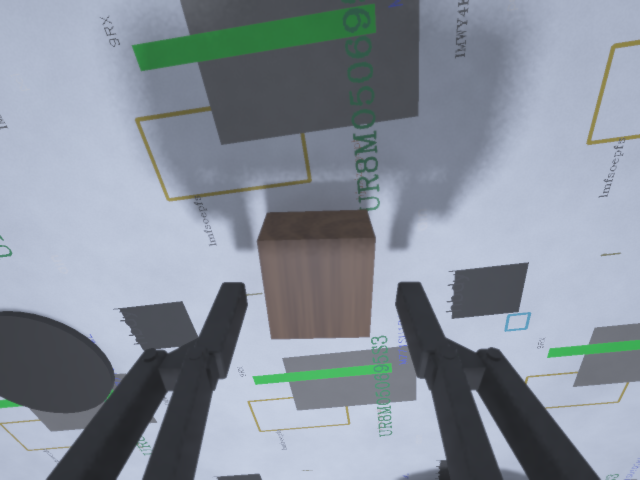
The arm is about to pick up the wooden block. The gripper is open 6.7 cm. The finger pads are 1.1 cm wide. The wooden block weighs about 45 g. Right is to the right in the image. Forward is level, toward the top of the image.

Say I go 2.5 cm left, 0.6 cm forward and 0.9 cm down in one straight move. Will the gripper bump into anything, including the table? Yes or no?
Yes
